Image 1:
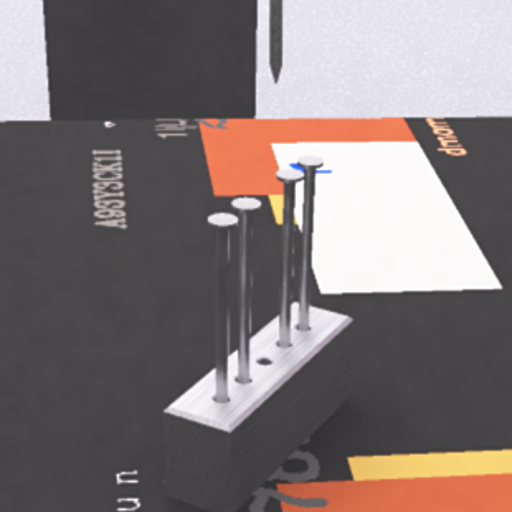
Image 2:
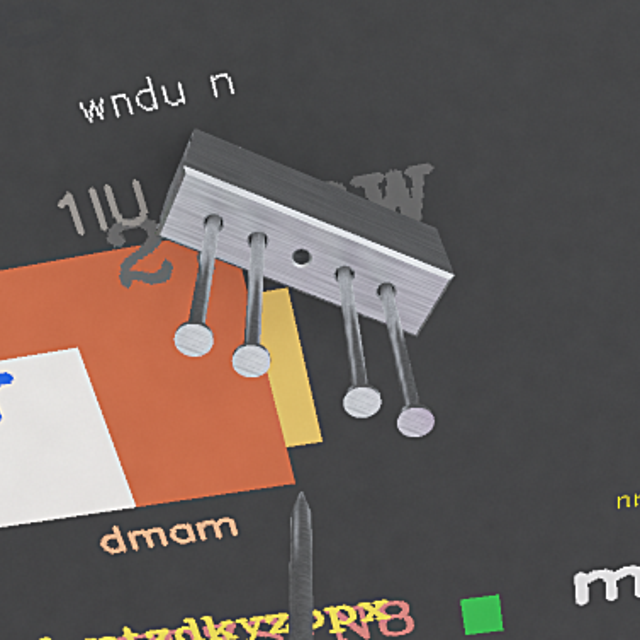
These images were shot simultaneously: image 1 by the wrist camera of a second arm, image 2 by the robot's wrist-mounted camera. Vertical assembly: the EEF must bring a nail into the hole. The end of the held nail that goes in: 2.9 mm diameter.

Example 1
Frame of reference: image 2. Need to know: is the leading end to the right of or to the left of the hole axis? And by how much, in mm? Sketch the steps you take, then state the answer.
Leading end at (301, 492), hole at (301, 258)
Gap along the axis ≈ 67.7 mm
Pushed straight in, it lands at (294, 262)
Its miss has a component of 7.3 px to the left
Scale that way ≈ 4.67 px/mm
Offset = 7.3 / 4.67 = 1.6 mm
Final answer: Left, 1.6 mm
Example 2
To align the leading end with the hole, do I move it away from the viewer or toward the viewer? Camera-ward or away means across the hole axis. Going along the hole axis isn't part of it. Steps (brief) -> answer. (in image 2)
Image 2: leading end at (301, 492), hole at (301, 258)
Image 1: leading end at (276, 83), hole at (264, 360)
Let g be the gap along the axis, d the offset away from image 2's camera, and s the offset to the right in image 2
s ≈ -1.6 mm
In image 2 it looks 32.7 mm out along the axis: 0.47 g + 0.88 d + 0.01 s = 32.7
In image 1 it looks 58.4 mm out along the axis: 0.87 g - 0.01 d + 0.49 s = 58.4
Solving: g = 68.0 mm, d = 0.8 mm
Final answer: Toward
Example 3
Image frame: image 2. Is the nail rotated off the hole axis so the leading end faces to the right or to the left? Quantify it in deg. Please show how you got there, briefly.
Leading end at (301, 492)
20 mm back along its center line: (300, 612)
If it were straight, that would be at (304, 615)
The difference has a component of 3.9 px to the left
At about 8.43 px/mm, that's 3.9 / 8.43 = 0.5 mm
Its rear end leans asin(0.5 / 20) = 1° that way, so its leading end points to the right
Final answer: Right, 1°
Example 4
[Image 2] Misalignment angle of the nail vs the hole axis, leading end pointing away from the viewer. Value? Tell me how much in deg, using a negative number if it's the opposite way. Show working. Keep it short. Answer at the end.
If it were straight, the nail would be seen about 44° from end-on
It's seen about 42° from end-on
Its rear end leans 44 - 42 = 2° toward the viewer, so its leading end points away from the viewer
Final answer: 2
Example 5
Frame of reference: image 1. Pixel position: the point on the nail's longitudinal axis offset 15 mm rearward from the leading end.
(275, 12)
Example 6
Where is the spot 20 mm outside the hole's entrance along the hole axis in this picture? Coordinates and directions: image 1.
(266, 284)
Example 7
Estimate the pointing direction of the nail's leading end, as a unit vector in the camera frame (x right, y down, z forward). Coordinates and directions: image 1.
[-0.01, 0.83, 0.56]
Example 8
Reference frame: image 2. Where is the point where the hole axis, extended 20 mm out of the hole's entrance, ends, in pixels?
(303, 307)
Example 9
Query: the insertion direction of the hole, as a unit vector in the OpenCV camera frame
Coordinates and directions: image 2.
[0.01, -0.44, 0.90]
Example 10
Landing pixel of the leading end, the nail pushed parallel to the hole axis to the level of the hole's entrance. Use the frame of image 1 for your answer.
(268, 364)
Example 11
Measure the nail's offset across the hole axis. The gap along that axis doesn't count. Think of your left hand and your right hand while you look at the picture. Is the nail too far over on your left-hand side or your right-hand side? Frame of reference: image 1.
It's too far over on the right-hand side.
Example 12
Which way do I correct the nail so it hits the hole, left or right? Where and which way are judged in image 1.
left
